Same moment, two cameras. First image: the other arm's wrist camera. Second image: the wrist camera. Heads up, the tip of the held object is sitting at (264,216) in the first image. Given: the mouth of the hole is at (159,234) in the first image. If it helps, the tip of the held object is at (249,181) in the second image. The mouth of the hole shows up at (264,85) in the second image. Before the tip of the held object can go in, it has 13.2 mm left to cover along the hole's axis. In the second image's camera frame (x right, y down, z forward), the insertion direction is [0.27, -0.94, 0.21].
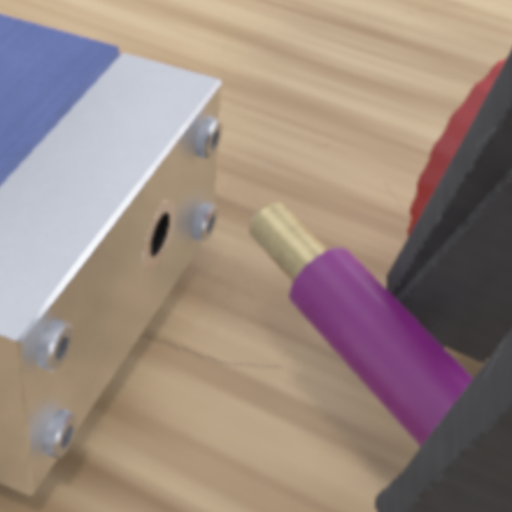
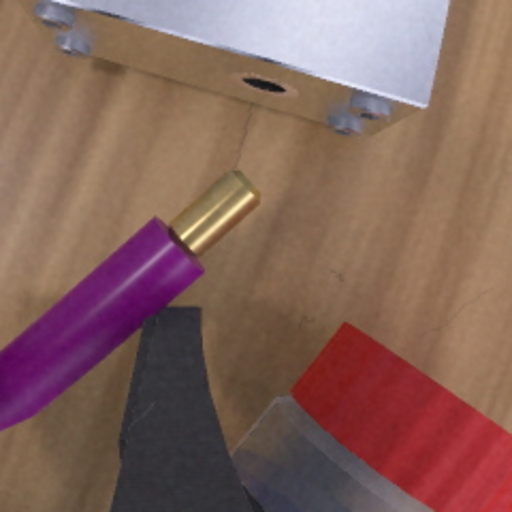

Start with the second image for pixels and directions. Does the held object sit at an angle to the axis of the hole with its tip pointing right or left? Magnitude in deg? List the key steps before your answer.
Tip at (249,181)
30 mm back along its center line: (63,345)
If it were straight, that would be at (179,424)
The difference has a component of 135.5 px left
At about 8.47 px/mm, that's 135.5 / 8.47 = 16.0 mm
Its back end leans asin(16.0 / 30) = 32° that way, so its tip points right
Final answer: Right, 32°
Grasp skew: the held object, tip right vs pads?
Yes
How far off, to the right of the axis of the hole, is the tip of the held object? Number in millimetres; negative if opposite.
1.5
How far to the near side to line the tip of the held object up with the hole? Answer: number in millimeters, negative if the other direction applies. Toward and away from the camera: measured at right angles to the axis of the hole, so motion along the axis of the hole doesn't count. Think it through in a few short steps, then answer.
The second image: tip at (249,181), hole at (264,85)
The first image: tip at (264,216), hole at (159,234)
Let g be the gap along the axis, d the offset away from the second image's camera, and s the offset to the right in the second image
s ≈ 1.5 mm
In the second image it looks 11.3 mm out along the axis: 0.98 g + 0.22 d = 11.3
In the first image it looks -5.9 mm across the axis (down is positive): 0.67 d - 0.75 s = -5.9
Solving: g = 13.1 mm, d = -7.1 mm
Final answer: -7.1
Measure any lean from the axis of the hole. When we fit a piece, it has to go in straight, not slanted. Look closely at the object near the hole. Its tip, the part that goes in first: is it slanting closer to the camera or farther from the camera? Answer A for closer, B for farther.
A
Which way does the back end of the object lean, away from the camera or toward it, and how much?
Away from the camera, 4 degrees.
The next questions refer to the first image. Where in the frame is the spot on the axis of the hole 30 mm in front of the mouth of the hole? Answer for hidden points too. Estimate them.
(389,310)
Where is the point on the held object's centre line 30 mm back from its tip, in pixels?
(432,397)
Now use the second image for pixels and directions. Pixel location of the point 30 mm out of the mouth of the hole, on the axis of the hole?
(200,309)
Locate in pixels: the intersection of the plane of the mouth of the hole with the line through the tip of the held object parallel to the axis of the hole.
(279,75)
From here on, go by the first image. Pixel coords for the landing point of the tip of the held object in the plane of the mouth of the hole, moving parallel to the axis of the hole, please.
(164,185)
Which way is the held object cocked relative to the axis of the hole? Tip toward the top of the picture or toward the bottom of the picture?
Up
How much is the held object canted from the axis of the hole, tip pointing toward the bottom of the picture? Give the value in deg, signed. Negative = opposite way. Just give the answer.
-25
